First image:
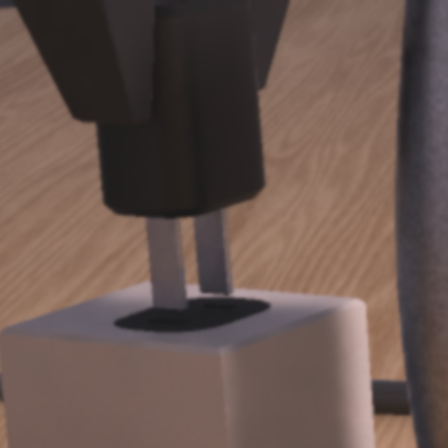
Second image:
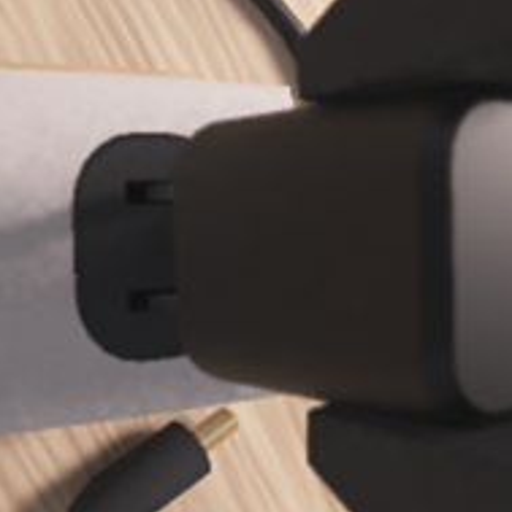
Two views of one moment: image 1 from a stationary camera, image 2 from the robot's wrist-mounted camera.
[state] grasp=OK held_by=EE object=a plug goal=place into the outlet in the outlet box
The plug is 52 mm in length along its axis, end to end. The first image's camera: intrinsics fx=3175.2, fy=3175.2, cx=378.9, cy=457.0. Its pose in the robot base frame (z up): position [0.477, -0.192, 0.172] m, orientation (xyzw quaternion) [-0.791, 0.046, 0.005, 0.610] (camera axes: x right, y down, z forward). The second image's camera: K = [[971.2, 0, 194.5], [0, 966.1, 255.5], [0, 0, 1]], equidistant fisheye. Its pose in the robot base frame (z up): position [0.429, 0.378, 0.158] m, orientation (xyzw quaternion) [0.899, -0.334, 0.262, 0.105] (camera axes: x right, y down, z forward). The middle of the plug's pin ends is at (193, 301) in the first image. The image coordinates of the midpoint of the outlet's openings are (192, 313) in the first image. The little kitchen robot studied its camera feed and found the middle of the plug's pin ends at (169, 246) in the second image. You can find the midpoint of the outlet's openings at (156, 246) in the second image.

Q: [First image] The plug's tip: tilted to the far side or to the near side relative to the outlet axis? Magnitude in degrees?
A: Far side, 0.3 deg

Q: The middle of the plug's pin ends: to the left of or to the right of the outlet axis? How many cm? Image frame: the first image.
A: Right, 0.03 cm

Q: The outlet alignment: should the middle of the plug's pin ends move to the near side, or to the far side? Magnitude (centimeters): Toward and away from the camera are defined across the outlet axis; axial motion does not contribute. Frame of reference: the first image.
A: Far side, 0.03 cm
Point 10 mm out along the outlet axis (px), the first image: (188, 256)
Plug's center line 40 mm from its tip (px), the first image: (173, 67)
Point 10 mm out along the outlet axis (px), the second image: (203, 247)
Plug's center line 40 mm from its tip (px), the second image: (419, 252)
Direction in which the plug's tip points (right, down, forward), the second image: [-0.54, -0.02, 0.84]
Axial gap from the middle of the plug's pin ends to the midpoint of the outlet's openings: 0.22 cm
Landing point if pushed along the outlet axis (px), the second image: (159, 246)
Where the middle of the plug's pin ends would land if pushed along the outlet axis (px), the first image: (194, 314)
